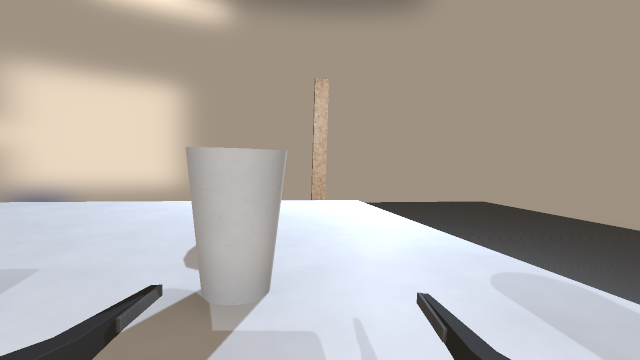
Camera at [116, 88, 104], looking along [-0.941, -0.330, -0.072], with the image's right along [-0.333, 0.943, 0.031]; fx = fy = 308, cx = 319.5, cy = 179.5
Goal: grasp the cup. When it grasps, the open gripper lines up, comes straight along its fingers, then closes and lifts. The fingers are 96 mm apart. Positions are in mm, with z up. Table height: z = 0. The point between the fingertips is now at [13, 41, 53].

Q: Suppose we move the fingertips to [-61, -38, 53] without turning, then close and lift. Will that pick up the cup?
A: No
